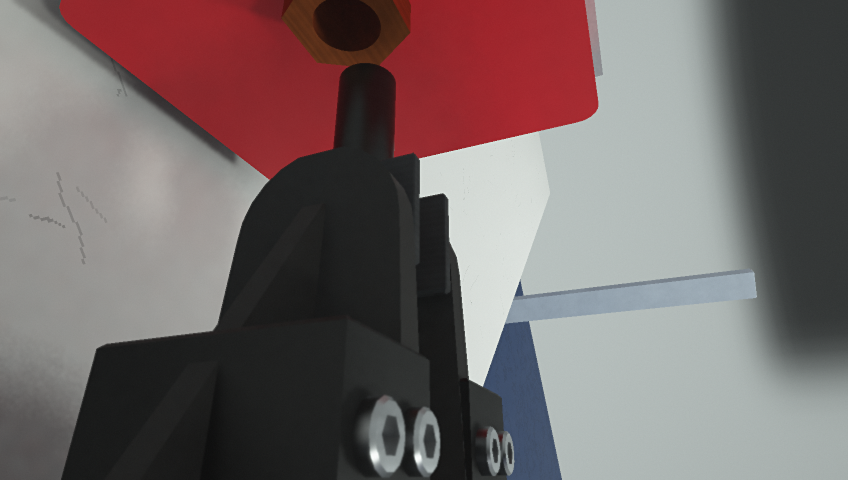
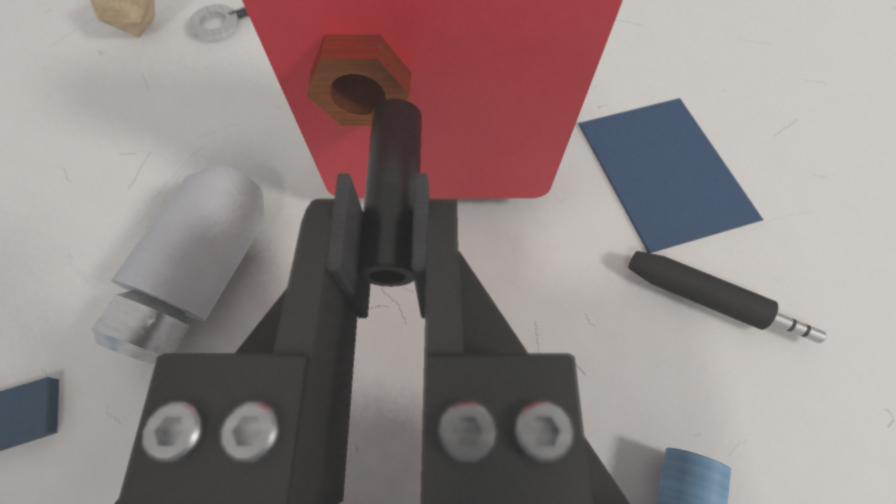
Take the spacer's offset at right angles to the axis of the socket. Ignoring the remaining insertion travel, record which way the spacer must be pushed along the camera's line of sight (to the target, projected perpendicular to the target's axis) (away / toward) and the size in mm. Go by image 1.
Toward, 7 mm
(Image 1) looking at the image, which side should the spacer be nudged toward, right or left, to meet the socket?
left
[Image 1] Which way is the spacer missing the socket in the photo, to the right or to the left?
It's missing it to the right.
